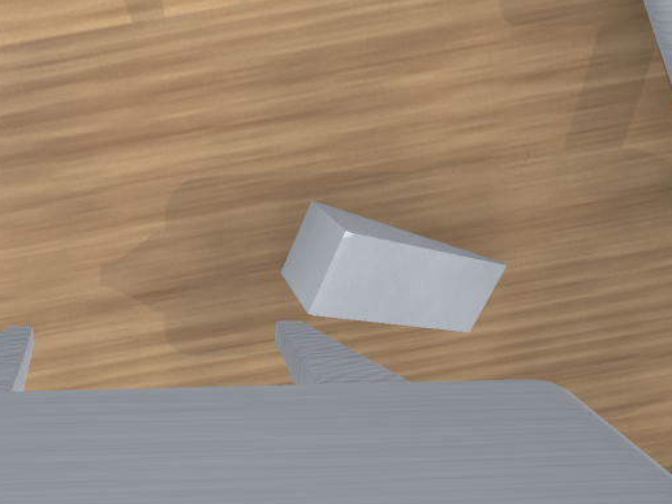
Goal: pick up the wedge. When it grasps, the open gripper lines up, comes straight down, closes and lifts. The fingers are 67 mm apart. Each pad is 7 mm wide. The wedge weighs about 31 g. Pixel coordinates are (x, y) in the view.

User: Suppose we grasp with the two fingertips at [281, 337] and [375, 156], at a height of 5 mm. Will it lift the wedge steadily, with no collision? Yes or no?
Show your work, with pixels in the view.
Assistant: Way in: clear.
The fingers overlap it by 27 mm from their tips.
Width at the pads: 26 mm
Once gripped, the pads press on it head-on.
Weight: about 31 g
Center of mass: [378, 271], 16 mm horizontally from the middle of where it's gripped
The pads can hold that.
Answer: Yes
